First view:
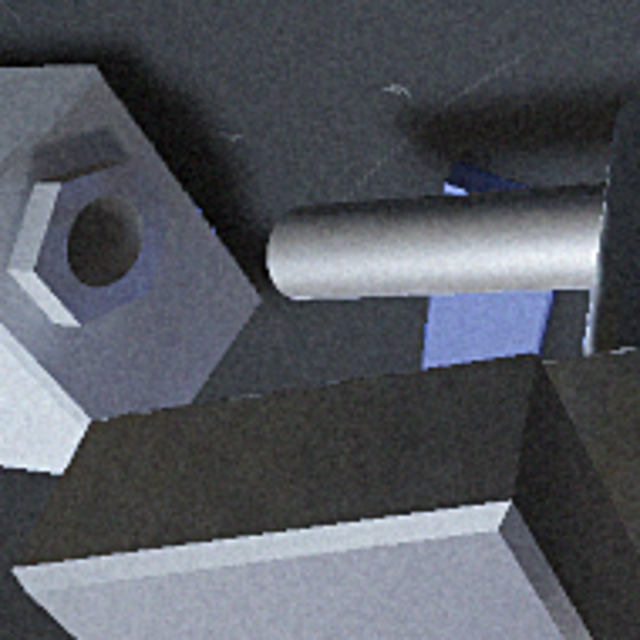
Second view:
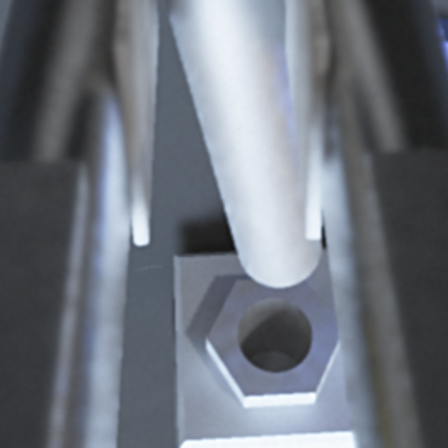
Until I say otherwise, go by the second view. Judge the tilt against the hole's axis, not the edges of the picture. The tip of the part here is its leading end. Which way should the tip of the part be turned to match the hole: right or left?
Left
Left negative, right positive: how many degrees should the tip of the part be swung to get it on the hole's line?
-7°
